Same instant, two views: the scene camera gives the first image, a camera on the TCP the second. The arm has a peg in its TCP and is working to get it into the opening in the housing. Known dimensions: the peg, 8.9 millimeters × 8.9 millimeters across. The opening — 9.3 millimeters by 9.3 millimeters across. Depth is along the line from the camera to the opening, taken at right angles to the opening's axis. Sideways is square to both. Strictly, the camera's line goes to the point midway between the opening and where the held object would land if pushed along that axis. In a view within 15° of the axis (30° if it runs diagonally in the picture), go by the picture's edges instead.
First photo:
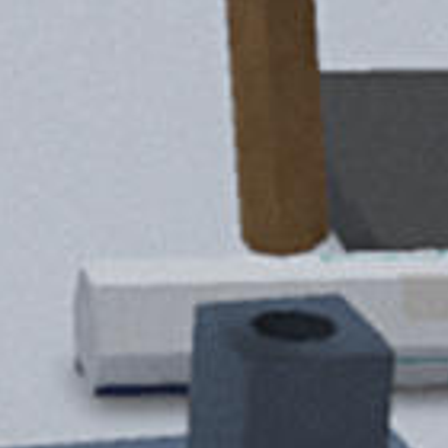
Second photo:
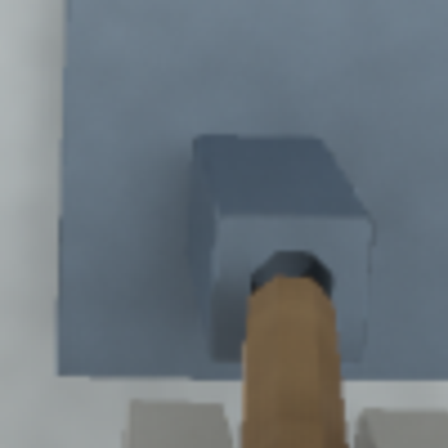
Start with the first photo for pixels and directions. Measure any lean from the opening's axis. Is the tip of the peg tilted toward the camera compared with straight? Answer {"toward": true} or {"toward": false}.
{"toward": false}
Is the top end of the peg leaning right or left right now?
Left
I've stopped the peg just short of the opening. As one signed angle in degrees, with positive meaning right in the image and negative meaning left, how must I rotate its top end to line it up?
7°
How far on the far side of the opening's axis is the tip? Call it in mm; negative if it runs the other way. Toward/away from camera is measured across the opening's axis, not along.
+0.1
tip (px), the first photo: (284, 242)
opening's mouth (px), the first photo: (294, 325)
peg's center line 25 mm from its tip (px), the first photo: (271, 27)
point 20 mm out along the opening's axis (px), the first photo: (305, 153)
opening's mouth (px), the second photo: (291, 291)
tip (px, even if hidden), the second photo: (290, 315)
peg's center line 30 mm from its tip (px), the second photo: (292, 434)
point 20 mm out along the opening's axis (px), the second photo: (317, 358)
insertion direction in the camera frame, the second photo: [-0.04, -0.21, 0.98]
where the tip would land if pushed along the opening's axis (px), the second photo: (278, 285)
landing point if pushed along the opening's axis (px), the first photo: (279, 324)
